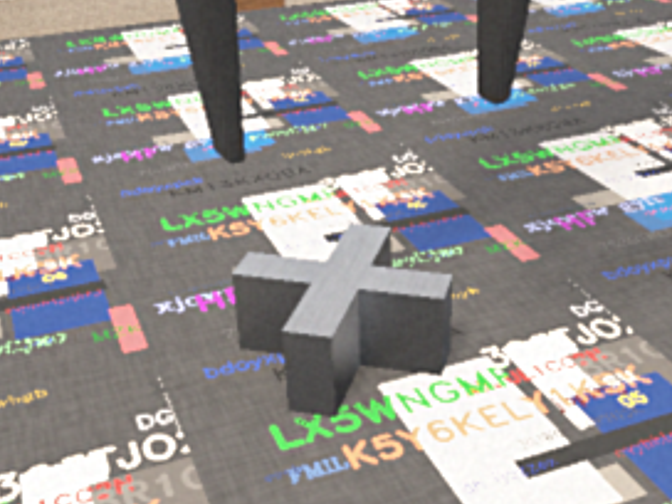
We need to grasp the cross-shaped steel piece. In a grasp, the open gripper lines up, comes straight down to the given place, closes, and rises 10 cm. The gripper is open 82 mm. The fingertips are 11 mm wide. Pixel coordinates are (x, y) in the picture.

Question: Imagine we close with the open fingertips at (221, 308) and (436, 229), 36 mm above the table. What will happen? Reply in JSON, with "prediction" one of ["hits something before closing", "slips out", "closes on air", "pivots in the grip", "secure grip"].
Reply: {"prediction": "closes on air"}
